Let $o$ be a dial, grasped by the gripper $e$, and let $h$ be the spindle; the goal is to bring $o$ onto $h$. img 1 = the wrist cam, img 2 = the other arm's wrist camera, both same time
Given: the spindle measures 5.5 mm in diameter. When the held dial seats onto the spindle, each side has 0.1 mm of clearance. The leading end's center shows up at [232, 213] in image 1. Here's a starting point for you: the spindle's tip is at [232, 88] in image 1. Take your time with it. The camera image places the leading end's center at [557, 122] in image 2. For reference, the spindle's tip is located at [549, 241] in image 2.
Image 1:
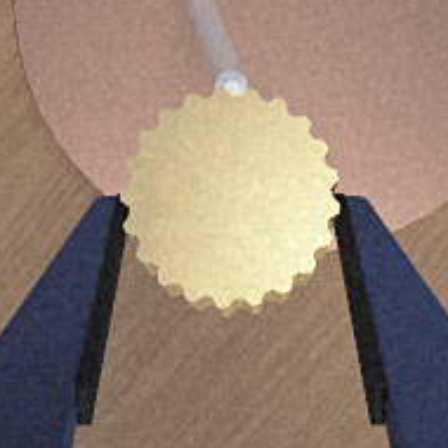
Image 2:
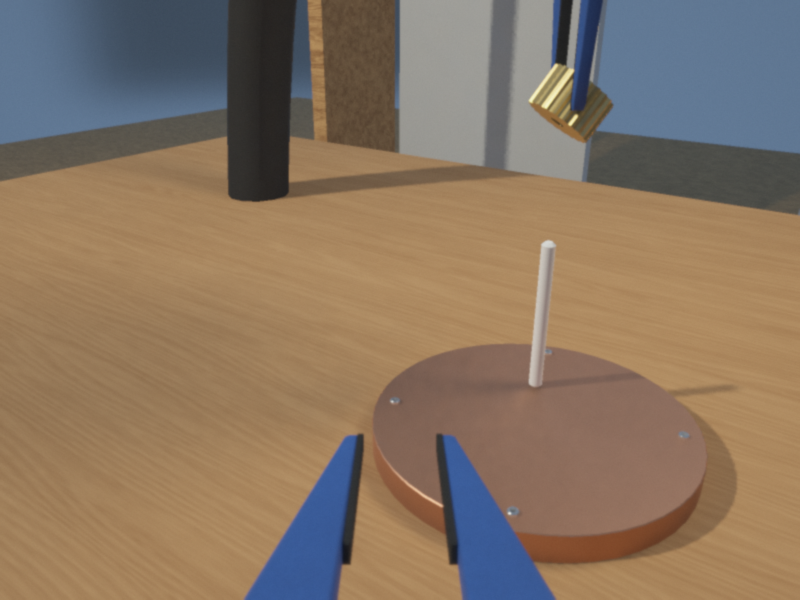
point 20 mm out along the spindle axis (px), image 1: [249, 136]
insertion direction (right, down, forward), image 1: [-0.14, -0.26, 0.96]
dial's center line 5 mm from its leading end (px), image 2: [565, 111]
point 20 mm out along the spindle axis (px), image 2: [553, 192]
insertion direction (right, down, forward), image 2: [0.00, 0.91, 0.41]
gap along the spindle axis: 45 mm
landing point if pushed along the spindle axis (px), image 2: [546, 236]
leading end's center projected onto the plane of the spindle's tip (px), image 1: [196, 89]
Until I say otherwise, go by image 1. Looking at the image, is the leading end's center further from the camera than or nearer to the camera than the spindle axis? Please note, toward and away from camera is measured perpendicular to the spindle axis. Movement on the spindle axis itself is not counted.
nearer
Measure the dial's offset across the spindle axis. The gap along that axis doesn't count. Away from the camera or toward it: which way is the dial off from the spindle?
toward
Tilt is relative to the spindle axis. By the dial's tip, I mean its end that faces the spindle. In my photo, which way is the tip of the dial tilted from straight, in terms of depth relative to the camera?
Away from the camera
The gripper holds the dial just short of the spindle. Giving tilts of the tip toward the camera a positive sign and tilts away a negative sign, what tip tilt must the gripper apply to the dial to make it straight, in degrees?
+37°
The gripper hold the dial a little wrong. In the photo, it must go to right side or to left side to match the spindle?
Right side
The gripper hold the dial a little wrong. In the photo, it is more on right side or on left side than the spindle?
Left side
